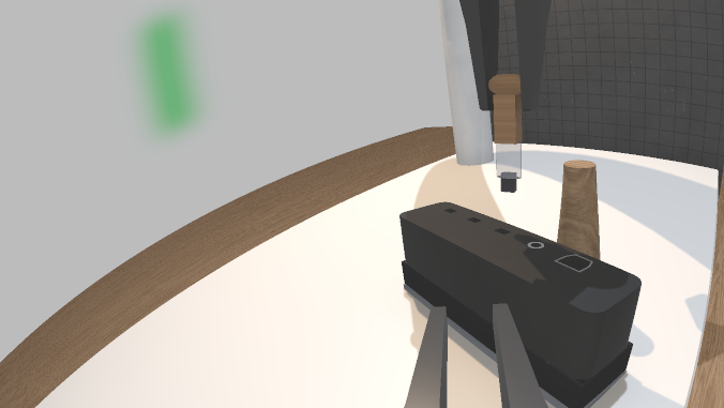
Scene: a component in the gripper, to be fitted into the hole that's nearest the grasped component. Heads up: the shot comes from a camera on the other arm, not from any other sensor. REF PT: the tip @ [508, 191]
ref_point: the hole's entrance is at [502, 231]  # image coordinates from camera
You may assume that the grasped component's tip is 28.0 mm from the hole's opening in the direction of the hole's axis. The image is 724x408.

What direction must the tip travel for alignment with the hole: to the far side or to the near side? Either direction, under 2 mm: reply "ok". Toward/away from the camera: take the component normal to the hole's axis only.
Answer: Near side

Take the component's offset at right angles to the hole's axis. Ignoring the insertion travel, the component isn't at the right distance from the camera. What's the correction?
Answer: Bring it closer to the camera.

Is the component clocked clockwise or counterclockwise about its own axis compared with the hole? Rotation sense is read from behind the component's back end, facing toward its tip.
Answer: Counterclockwise

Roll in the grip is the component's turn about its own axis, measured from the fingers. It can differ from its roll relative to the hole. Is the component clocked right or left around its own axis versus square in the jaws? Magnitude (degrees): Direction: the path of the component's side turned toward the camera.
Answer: Hard to tell from this view: probably between 11° left and 25° right. A closer look or another angle would help.

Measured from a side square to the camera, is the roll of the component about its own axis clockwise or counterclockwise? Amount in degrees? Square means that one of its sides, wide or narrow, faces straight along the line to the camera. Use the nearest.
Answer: Unclear from this view: somewhere between 47° clockwise and 11° clockwise. I'd look again from closer, or from another side.

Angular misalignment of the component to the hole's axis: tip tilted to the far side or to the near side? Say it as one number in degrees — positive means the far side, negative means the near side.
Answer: 0
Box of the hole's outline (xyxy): [493, 228, 511, 234]
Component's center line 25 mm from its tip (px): [508, 155]
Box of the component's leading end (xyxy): [501, 189, 516, 192]
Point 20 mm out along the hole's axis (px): [502, 204]
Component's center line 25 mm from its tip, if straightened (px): [508, 155]
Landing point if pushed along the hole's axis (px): [508, 229]
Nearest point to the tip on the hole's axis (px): [502, 192]
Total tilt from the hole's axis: 0°
